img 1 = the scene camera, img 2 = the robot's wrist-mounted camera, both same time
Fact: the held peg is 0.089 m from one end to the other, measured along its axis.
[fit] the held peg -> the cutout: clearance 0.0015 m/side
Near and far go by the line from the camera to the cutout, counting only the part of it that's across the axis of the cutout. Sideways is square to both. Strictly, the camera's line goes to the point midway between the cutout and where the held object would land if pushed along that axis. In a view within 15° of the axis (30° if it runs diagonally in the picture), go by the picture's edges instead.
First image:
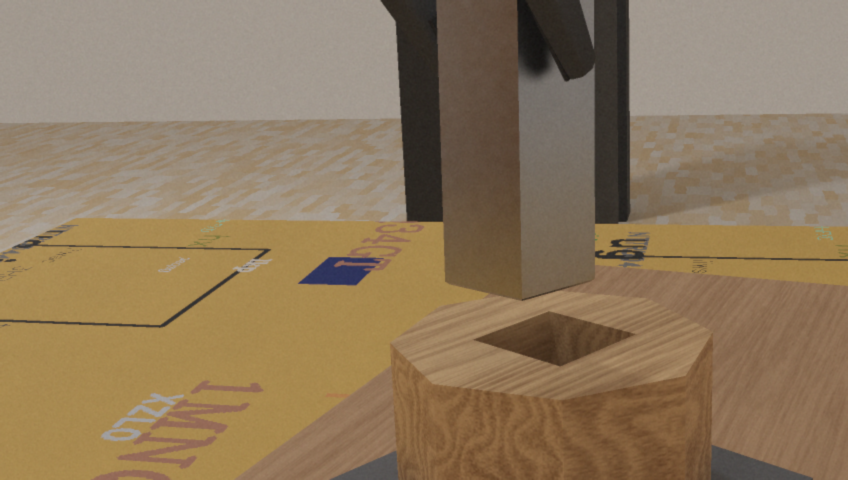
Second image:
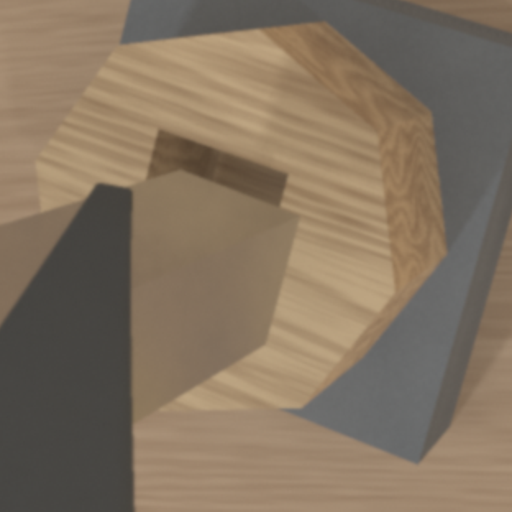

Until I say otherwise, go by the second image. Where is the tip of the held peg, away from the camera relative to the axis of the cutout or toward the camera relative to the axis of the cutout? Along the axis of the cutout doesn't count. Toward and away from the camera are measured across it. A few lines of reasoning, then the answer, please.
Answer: The second image: tip at (224, 255), cutout at (204, 219)
The first image: tip at (519, 282), cutout at (554, 336)
Let g be the gap along the axis, d the offset away from the second image's camera, and s the offset downward in the second image
s ≈ 6.5 mm
In the second image it looks -0.8 mm out along the axis: 0.42 g + 0.91 d - 0.03 s = -0.8
In the first image it looks 10.8 mm out along the axis: 0.94 g + 0.34 d = 10.8
Solving: g = 14.1 mm, d = -7.2 mm
So: toward
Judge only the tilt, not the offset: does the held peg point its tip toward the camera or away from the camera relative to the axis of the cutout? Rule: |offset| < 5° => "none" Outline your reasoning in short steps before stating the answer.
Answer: If it were straight, the held peg would be seen about 25° from end-on
It's seen about 28° from end-on
Its rear end leans 28 - 25 = 3° away from the camera, so its tip points toward the camera
So: none
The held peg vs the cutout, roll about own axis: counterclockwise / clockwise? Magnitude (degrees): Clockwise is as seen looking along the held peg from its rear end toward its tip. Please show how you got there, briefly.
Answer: Across its tip, its midline runs from (208, 315) to (240, 195)
Matched to the cutout, that would run from (209, 315) to (239, 195)
So it's rolled about 1° clockwise
So: clockwise, 1°
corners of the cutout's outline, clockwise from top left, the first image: (472, 339), (549, 311), (636, 334), (560, 366)
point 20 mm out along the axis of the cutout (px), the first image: (552, 243)
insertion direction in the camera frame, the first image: [0.05, 0.97, 0.25]
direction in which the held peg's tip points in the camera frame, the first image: [0.03, 0.98, 0.20]
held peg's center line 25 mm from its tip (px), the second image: (147, 290)
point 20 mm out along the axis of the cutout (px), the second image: (153, 240)
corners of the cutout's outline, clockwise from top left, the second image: (158, 128), (288, 173), (251, 312), (124, 263)
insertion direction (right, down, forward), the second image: [0.34, -0.05, 0.94]
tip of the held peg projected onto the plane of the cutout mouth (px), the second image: (257, 240)
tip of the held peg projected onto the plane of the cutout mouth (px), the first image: (521, 349)
